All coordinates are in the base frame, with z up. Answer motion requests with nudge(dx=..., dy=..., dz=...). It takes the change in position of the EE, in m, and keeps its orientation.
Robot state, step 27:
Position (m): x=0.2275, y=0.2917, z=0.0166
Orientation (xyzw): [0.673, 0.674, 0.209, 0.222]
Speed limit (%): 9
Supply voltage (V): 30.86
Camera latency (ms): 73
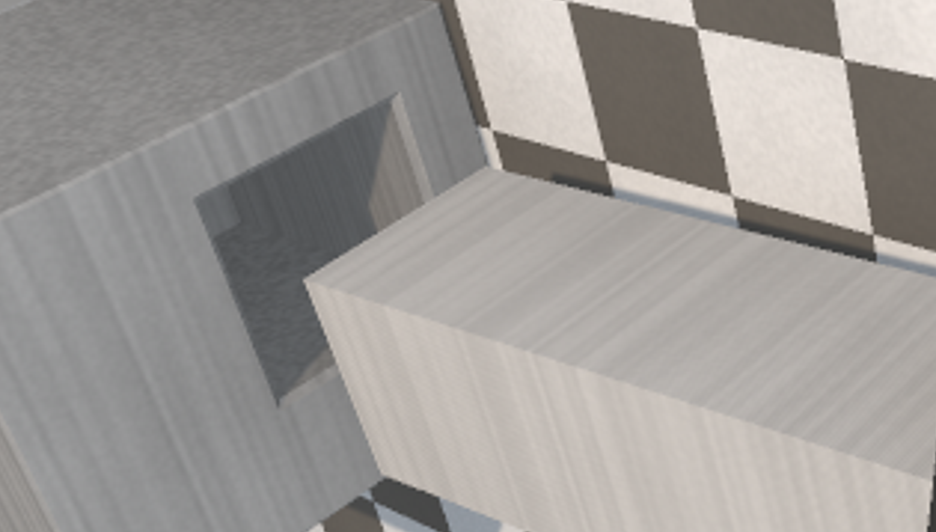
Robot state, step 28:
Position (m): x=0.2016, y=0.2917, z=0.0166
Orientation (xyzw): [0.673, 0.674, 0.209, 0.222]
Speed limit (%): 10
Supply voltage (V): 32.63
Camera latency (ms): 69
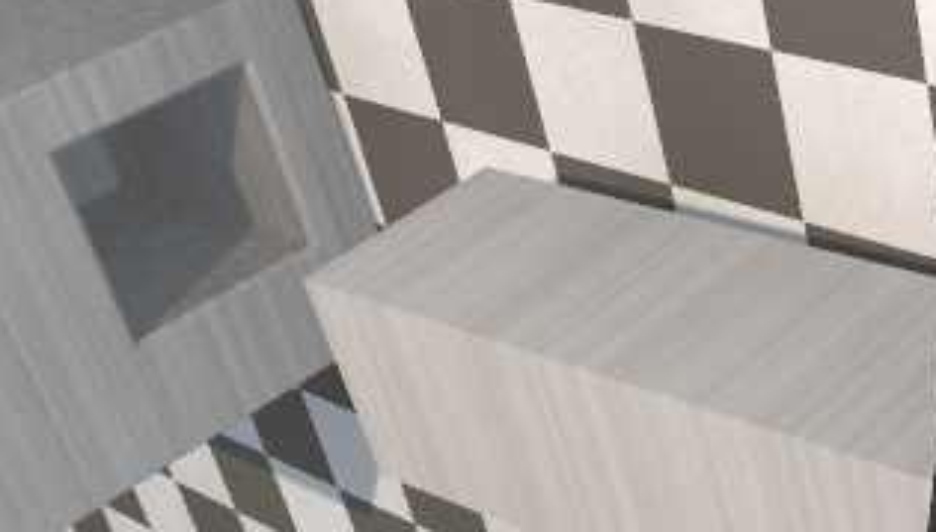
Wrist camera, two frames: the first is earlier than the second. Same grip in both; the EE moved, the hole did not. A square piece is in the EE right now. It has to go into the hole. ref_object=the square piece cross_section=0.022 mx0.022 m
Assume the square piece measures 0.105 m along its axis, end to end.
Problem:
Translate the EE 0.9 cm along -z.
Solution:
nudge(dx=0.0000, dy=0.0000, dz=-0.0090)
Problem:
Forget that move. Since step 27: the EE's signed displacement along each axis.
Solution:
x=-0.0259, y=0.0000, z=0.0000
